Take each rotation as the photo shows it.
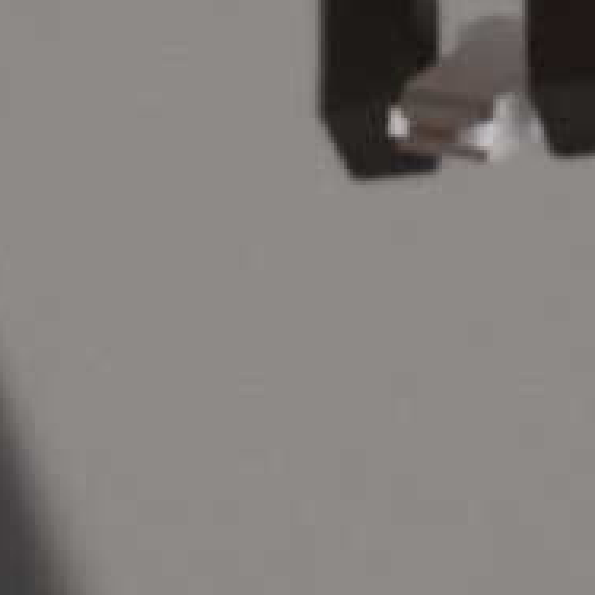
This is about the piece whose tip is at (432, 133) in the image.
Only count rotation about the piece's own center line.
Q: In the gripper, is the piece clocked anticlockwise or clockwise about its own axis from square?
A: clockwise
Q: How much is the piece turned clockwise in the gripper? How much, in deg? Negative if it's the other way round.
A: 16
